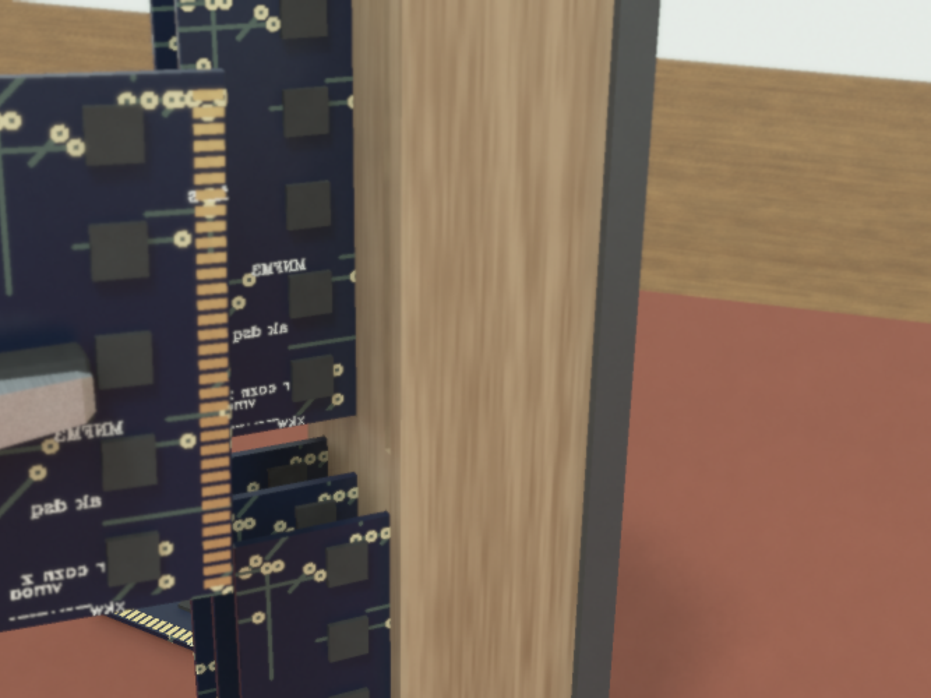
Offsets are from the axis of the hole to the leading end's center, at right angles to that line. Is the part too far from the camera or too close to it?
Too close to the camera, by 16.2 mm.
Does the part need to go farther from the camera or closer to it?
Farther from the camera, by 16.2 mm.
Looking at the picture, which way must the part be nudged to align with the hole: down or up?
Up
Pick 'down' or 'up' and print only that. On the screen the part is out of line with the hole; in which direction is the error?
down
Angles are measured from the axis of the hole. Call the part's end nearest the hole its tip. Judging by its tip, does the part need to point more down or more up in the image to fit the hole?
up
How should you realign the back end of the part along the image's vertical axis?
Tilt it down
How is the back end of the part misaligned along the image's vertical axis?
Tilted up
